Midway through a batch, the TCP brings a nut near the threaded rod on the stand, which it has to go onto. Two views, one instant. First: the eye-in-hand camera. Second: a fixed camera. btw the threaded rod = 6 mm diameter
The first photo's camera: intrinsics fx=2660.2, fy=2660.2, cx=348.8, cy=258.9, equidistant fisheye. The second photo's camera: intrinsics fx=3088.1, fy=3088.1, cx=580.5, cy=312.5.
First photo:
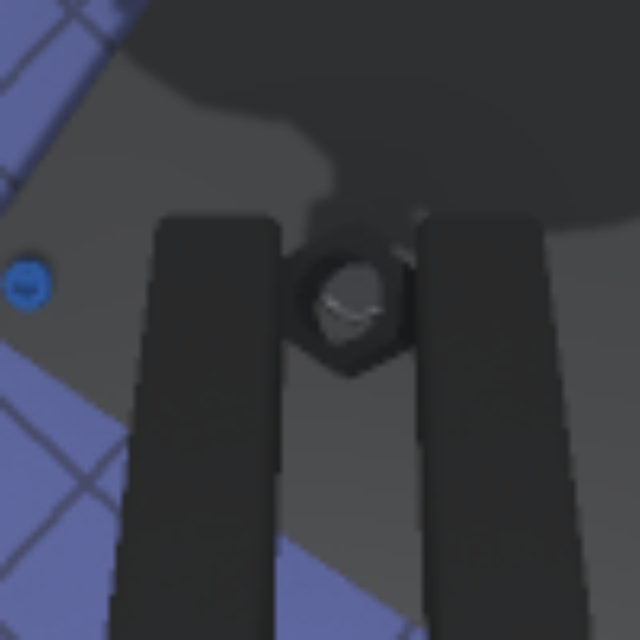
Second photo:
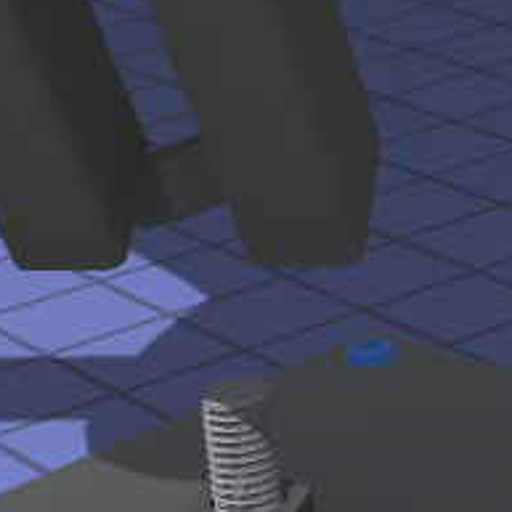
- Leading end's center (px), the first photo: [359, 307]
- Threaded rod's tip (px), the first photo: [355, 277]
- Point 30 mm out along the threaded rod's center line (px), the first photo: [357, 258]
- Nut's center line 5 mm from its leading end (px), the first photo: [339, 297]
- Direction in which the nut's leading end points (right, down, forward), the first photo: [0.30, 0.17, 0.94]
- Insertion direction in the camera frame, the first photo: [0.00, 0.05, 1.00]
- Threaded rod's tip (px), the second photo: [235, 390]
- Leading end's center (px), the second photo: [203, 204]
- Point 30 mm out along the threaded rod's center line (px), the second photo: [192, 46]
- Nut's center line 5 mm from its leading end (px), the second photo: [180, 147]
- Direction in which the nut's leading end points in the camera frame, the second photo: [0.35, 0.92, 0.19]
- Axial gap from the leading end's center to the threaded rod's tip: 17.6 mm
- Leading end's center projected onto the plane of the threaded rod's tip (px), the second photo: [228, 405]
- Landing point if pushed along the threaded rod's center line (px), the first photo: [358, 315]

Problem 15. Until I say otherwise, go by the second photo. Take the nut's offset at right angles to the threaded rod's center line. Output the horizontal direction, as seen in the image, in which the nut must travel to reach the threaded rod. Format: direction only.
right

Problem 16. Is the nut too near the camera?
Yes

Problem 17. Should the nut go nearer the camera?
No

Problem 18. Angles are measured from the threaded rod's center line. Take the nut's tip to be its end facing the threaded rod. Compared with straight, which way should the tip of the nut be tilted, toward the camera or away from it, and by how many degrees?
Away from the camera, 12°

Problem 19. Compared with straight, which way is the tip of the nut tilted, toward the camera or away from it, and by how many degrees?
Toward the camera, 12°

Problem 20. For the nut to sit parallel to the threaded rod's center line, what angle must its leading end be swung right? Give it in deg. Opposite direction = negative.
-15

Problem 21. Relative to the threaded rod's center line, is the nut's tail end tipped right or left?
Left

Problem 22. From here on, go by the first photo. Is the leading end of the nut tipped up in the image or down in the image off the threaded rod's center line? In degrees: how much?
7 degrees down

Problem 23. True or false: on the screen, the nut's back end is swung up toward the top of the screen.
True
